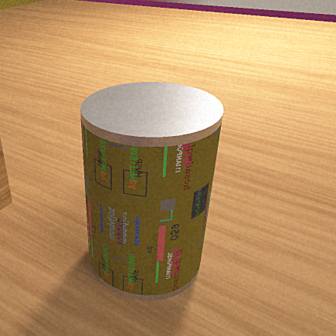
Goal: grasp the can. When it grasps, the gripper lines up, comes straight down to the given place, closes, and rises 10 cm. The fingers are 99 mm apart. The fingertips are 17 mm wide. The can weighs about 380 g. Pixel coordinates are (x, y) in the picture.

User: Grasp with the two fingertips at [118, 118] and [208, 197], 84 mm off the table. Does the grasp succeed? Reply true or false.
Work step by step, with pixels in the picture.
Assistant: Way in: clear.
The fingers overlap it by 26 mm from their tips.
Width at the pads: 73 mm
Once gripped, the pads press on it head-on.
Weight: about 380 g
Center of mass: [146, 191], 3 mm horizontally from the middle of where it's gripped
The pads can hold that.
Answer: true
